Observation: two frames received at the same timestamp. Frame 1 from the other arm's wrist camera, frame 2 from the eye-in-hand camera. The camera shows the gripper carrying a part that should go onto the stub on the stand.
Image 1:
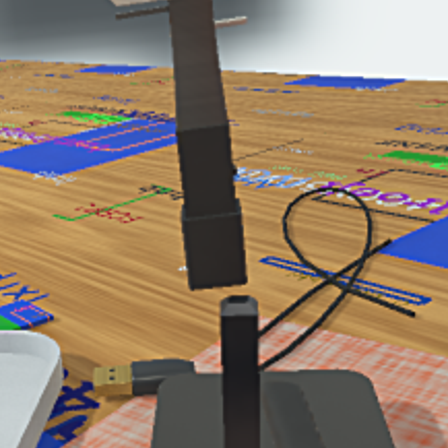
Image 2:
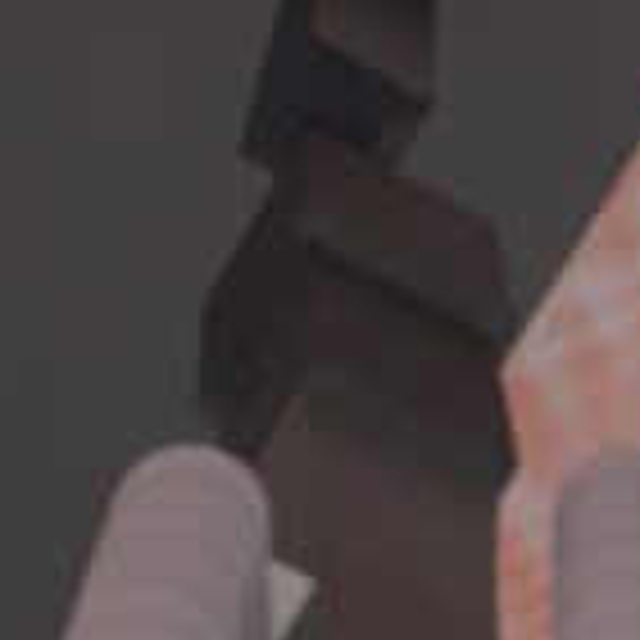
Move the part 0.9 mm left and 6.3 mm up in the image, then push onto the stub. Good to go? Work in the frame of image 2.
Not yet. Tilt the part's rear end 3.0 deg left, pivoting on its leading end. Then make that move, and slide it straight on.
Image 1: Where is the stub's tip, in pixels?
[238, 299]
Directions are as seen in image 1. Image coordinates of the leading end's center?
[217, 277]
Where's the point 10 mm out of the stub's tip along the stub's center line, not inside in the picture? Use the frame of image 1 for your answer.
[237, 251]
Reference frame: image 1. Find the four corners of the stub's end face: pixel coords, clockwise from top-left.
[228, 295], [248, 294], [249, 302], [228, 303]
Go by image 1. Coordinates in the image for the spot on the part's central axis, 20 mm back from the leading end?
[207, 180]
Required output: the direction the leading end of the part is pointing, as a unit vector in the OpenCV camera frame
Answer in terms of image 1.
[0.15, 0.88, 0.45]
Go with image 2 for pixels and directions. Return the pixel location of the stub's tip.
[334, 137]
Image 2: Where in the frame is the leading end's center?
[351, 270]
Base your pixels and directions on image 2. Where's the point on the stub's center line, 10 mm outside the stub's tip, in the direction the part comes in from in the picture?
[327, 185]
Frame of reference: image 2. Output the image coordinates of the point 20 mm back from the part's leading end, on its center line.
[361, 407]
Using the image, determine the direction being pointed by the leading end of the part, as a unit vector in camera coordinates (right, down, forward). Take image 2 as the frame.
[-0.06, -0.14, 0.99]
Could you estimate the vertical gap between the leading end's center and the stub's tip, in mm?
2.8
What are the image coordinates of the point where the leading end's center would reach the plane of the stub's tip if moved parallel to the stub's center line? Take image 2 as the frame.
[353, 255]
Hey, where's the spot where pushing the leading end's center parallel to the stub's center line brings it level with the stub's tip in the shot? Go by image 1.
[218, 290]
